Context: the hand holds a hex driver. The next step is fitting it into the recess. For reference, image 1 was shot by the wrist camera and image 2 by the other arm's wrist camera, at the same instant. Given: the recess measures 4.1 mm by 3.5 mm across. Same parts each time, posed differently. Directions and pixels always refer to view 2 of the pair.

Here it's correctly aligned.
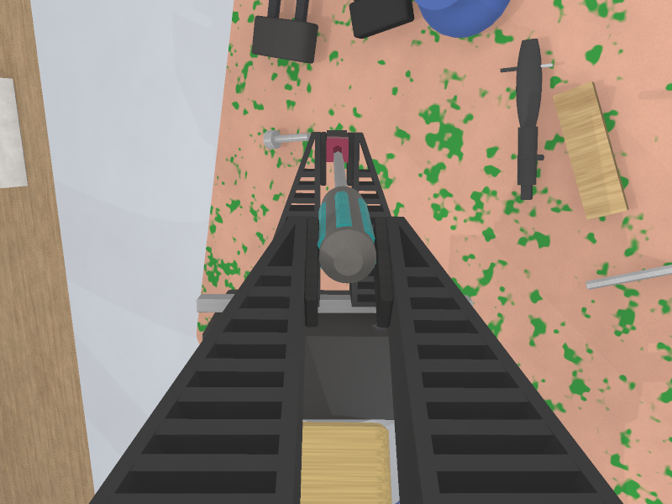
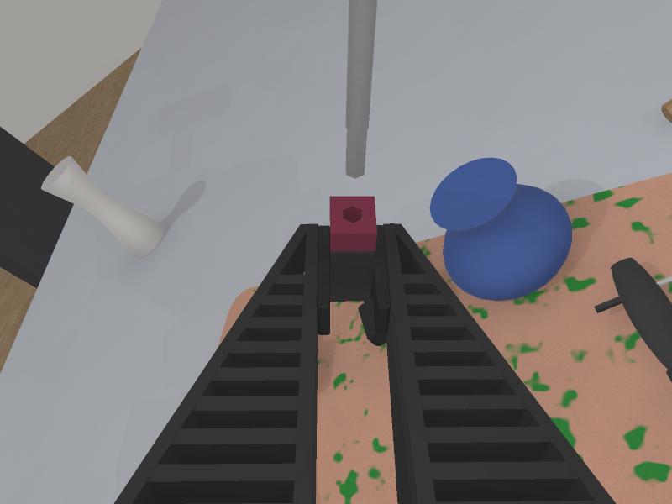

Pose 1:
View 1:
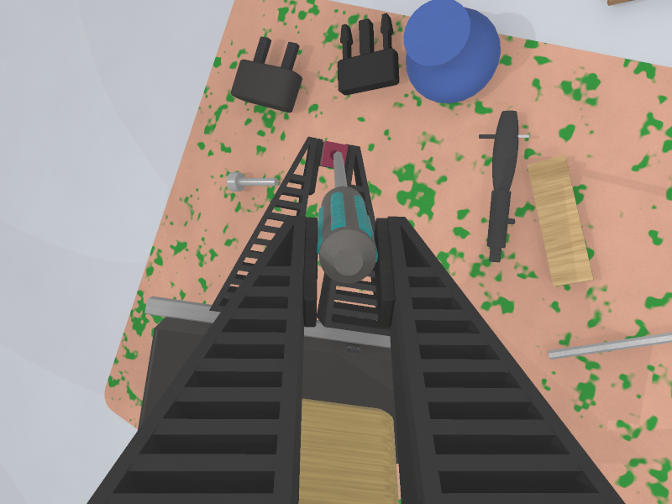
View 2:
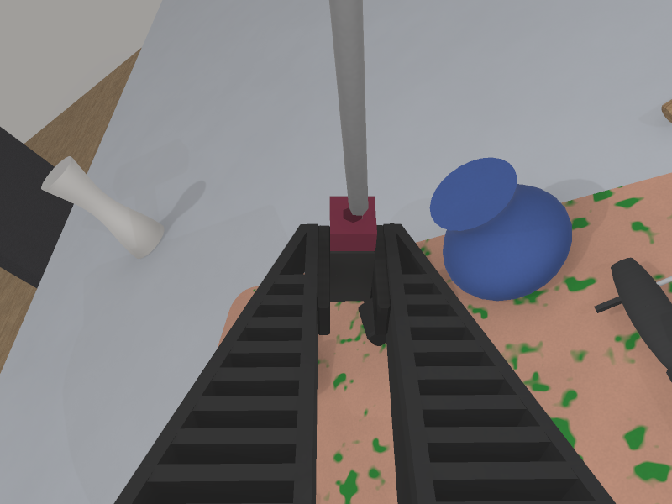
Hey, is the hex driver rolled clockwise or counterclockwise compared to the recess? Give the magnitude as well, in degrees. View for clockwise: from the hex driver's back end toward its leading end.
counterclockwise, 23°

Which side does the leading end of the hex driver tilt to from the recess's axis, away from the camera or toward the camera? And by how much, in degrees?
away, 13°

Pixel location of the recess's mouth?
(352, 214)
